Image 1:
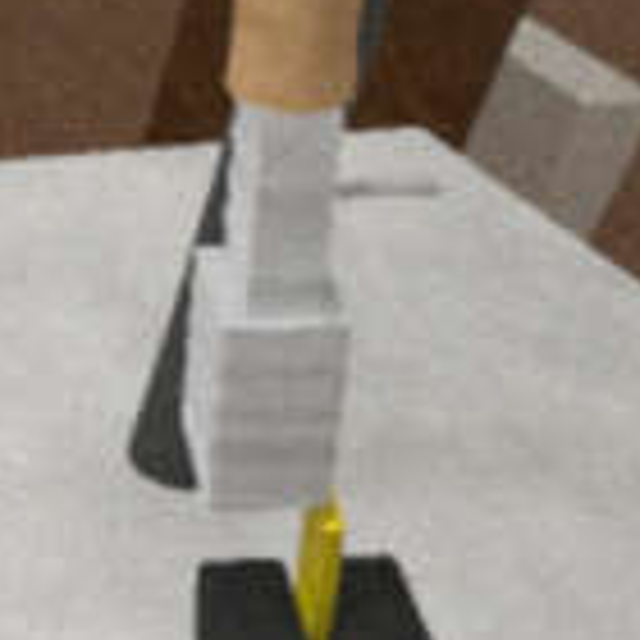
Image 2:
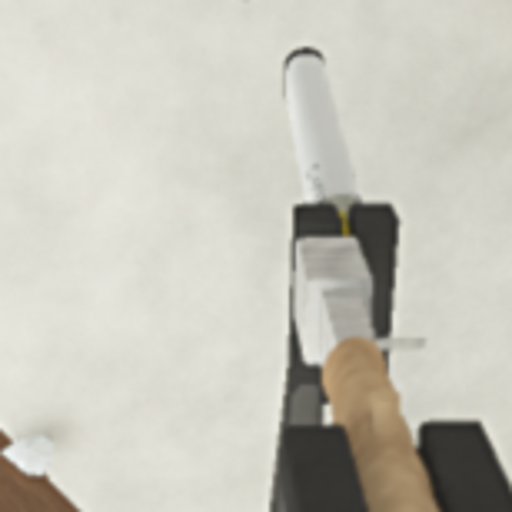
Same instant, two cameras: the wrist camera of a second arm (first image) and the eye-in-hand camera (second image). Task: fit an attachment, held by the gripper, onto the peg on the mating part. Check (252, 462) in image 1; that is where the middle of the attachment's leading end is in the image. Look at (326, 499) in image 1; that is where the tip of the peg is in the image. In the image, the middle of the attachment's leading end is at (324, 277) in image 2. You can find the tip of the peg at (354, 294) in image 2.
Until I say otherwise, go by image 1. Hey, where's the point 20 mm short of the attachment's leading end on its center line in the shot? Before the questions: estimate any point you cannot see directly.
(276, 217)
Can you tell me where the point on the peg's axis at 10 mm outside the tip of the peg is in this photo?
(340, 389)
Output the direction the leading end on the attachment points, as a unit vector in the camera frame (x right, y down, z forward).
[0.01, 0.84, 0.54]
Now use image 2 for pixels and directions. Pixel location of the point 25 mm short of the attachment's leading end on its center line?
(348, 356)
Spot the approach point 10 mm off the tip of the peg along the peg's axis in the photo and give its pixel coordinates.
(363, 329)
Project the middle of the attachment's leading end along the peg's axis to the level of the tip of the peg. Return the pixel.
(323, 274)
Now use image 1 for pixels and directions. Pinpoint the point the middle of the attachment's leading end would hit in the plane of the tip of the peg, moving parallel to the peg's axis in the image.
(251, 471)
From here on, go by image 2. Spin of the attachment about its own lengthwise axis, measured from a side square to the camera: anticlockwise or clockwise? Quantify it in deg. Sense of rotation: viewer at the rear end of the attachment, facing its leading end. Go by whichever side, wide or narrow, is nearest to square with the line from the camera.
18° clockwise
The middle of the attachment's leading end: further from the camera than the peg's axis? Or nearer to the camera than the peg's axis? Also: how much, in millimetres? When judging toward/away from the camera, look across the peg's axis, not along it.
4.8 mm nearer
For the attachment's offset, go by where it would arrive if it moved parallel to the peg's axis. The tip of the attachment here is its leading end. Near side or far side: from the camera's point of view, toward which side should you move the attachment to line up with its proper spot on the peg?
Far side
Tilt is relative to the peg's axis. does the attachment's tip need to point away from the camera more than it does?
no
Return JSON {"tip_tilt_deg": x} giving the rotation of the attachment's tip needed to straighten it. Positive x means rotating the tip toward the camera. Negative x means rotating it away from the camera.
{"tip_tilt_deg": 5}
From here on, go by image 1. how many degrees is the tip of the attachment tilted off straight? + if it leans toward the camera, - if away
+6°
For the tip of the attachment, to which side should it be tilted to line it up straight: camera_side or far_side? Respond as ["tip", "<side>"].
["tip", "far_side"]
